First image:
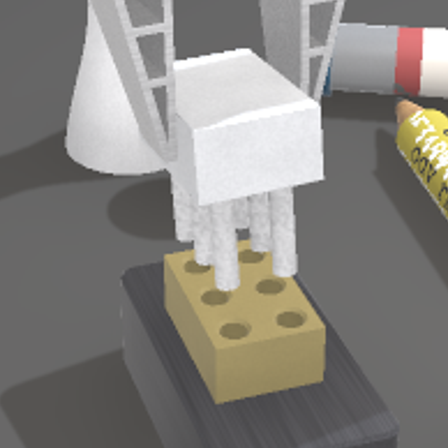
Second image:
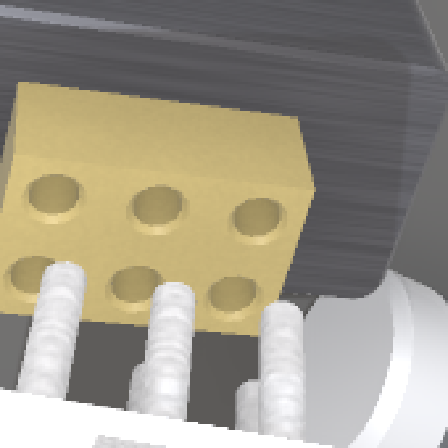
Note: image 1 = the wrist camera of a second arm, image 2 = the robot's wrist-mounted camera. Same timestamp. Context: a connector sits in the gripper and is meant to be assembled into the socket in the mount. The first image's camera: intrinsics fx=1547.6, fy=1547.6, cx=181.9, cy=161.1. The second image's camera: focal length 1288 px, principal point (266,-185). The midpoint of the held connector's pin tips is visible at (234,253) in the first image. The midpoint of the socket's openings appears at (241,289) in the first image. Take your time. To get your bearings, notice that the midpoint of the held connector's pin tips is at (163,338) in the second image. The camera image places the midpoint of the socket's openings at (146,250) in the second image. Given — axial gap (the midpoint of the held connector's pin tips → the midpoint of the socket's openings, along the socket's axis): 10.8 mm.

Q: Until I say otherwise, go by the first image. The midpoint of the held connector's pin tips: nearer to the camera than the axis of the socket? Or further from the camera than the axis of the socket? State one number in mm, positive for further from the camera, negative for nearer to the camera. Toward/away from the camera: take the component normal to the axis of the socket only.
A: -2.5

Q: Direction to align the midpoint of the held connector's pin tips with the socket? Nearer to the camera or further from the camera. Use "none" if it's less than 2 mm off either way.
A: further

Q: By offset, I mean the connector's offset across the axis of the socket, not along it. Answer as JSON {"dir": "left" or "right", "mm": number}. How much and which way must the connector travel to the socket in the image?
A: {"dir": "right", "mm": 1.5}

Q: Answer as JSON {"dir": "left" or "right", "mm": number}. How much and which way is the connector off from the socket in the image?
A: {"dir": "left", "mm": 1.5}
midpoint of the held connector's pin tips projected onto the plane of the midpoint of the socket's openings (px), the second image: (158,266)
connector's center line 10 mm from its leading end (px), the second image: (155,413)

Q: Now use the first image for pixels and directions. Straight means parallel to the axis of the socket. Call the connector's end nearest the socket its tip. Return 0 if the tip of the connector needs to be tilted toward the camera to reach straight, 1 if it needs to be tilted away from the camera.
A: 1

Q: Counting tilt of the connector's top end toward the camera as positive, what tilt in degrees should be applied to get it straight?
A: 7°
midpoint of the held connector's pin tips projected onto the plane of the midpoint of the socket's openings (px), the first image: (234,296)
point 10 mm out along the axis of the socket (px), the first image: (242,249)
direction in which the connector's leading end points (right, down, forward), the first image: [0.08, 0.92, 0.39]
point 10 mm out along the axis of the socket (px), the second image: (150,315)
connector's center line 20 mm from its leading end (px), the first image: (228,162)
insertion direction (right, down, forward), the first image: [0.01, 0.86, 0.51]

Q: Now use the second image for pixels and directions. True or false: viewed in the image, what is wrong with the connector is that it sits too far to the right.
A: True

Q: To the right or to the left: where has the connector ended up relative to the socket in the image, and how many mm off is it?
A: To the right, 1.2 mm
